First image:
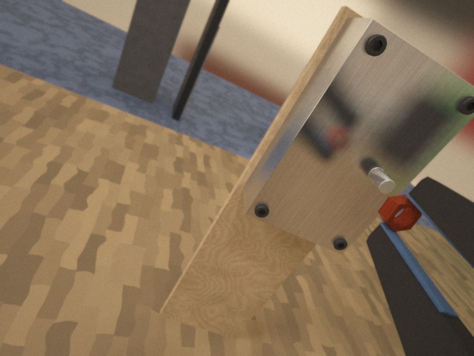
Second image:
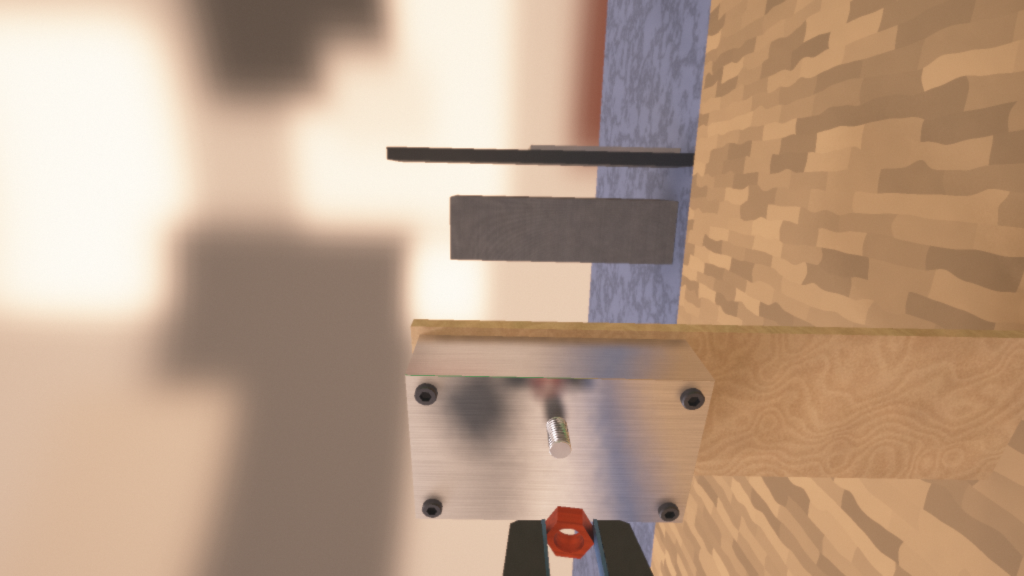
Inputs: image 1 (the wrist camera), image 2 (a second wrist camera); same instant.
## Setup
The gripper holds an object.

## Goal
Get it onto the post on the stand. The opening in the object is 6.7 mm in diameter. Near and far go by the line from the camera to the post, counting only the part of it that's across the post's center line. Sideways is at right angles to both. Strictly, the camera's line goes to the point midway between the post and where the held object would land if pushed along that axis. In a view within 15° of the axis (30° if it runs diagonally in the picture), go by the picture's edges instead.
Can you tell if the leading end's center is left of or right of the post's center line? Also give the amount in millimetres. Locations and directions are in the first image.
Left, 2.8 mm

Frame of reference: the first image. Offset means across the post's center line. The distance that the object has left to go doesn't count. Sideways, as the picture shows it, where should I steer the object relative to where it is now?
Further right

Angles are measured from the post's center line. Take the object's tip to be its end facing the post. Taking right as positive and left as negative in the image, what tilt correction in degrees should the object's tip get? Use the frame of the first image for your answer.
9°

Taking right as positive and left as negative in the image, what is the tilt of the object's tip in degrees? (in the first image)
-9°

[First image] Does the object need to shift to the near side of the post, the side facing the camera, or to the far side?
far

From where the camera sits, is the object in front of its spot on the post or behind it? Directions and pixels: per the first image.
in front
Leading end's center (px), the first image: (393, 208)
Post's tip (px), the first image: (387, 187)
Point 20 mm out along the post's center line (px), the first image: (417, 221)
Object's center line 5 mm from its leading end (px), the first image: (404, 217)
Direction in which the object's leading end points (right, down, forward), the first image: [-0.13, -0.42, 0.90]
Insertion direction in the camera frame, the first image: [0.00, -0.50, 0.87]
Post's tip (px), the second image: (560, 450)
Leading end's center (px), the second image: (569, 522)
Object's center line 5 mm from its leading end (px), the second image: (568, 540)
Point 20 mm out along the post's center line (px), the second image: (570, 515)
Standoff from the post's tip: 16.5 mm
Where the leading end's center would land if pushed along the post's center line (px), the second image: (561, 469)
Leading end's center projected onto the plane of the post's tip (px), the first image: (372, 181)

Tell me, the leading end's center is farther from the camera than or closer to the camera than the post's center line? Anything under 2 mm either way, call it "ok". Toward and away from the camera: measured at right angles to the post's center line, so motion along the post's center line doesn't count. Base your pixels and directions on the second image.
Farther

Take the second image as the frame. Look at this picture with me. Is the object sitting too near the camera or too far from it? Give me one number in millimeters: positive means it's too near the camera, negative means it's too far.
-6.5 mm

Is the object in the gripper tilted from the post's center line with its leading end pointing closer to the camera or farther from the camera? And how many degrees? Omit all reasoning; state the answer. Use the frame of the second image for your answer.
Farther, 6 deg
